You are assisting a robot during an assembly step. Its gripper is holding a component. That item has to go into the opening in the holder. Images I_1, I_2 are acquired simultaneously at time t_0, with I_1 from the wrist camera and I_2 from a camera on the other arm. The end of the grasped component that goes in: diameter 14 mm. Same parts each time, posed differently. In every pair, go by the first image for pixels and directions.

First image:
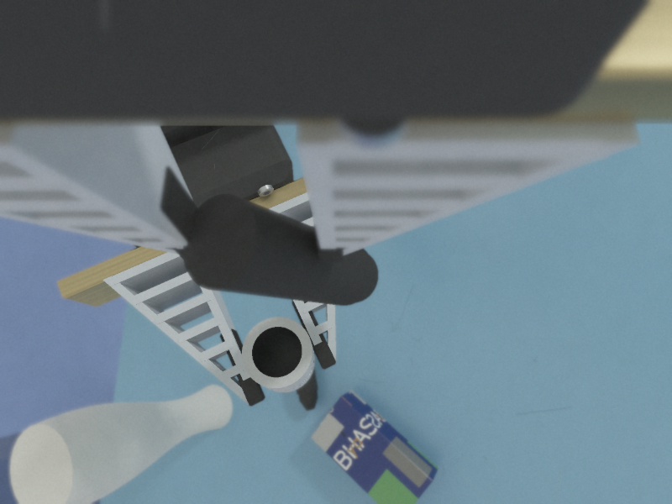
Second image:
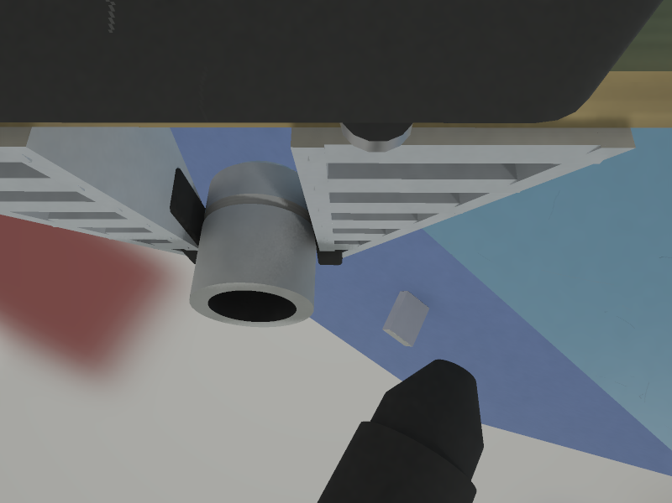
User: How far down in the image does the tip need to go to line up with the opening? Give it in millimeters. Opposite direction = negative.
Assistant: +18.1
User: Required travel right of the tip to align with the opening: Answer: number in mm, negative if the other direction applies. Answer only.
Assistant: -25.0
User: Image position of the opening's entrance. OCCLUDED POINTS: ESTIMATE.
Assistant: [277, 351]

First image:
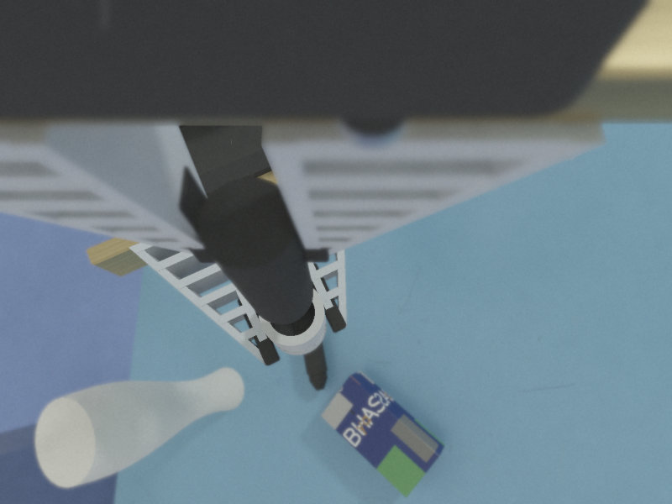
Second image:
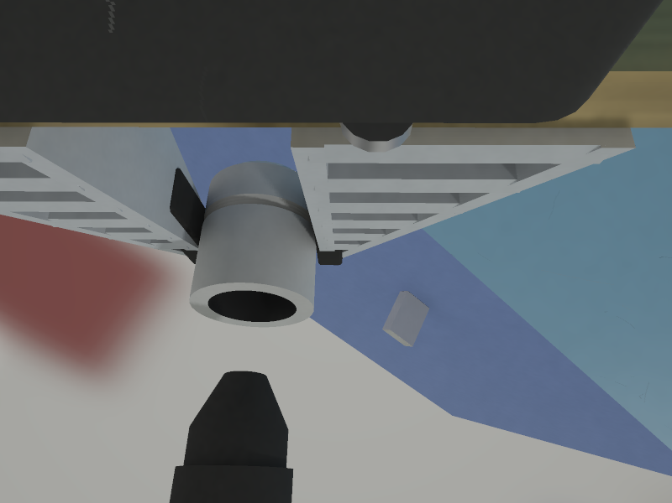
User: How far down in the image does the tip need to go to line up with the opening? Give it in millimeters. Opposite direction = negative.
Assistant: -0.1
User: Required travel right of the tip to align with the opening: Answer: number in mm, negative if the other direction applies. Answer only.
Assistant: 0.0
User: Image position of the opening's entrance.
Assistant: [291, 312]
